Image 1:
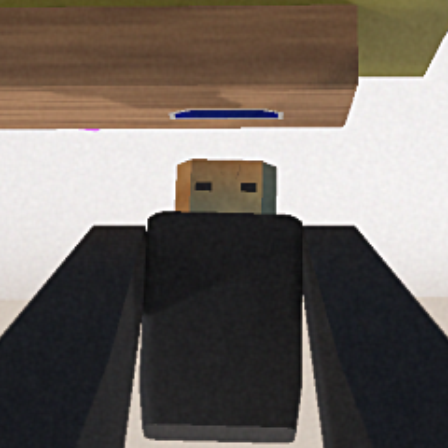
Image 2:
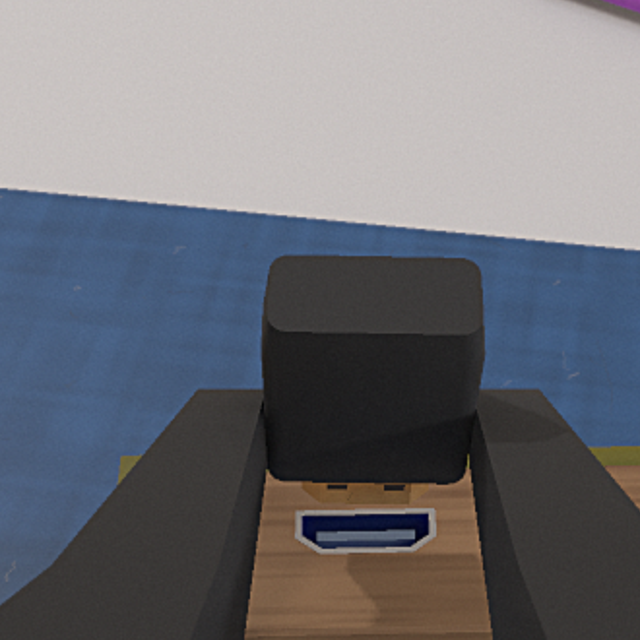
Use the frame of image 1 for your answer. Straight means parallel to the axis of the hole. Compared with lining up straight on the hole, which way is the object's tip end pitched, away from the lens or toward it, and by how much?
Away from the lens, 16°
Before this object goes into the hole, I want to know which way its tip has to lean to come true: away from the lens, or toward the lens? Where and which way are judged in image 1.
Toward the lens
